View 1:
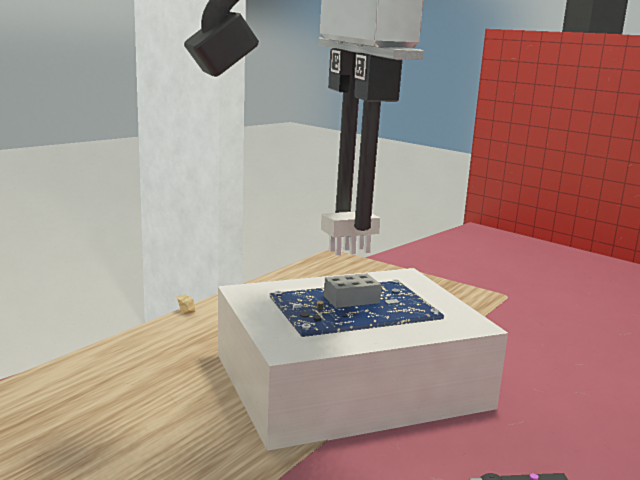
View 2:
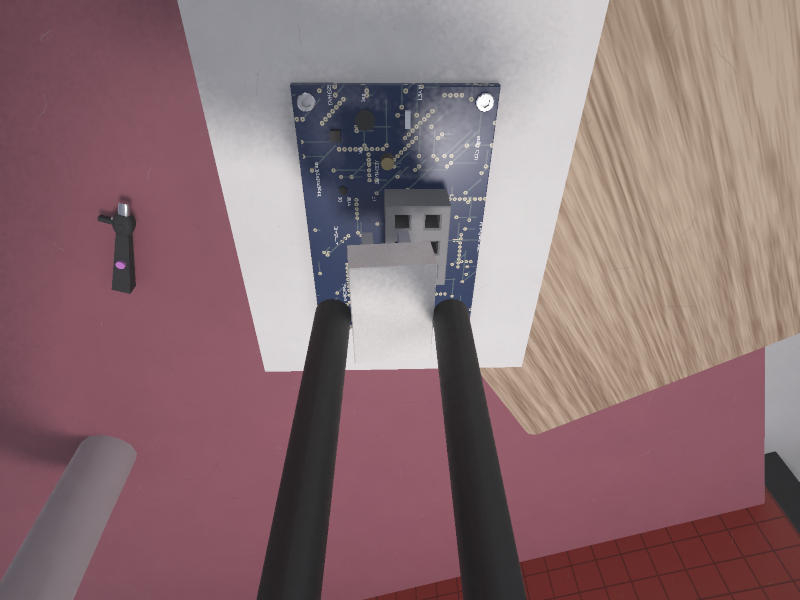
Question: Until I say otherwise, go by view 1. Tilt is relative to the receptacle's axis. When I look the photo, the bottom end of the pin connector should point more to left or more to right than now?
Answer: left

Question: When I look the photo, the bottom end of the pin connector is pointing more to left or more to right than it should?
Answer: right

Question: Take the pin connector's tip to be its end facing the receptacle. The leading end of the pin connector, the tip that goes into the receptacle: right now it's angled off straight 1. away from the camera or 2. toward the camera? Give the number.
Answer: 2

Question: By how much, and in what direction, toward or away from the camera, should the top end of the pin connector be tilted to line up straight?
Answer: 4° toward the camera

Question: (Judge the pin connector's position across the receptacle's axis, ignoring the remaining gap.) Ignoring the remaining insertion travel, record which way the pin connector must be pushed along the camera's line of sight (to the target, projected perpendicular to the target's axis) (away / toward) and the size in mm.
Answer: Away, 16.4 mm

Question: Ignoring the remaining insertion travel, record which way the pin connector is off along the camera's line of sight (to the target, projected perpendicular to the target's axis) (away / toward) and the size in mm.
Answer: Toward, 16.4 mm

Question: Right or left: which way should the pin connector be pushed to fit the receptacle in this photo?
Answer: It should be pushed to the right.

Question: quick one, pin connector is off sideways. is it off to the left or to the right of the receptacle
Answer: to the left

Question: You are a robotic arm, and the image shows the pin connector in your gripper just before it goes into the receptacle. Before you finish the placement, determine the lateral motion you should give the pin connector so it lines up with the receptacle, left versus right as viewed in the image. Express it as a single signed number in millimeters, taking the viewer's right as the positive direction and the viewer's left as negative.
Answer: +4.0 mm
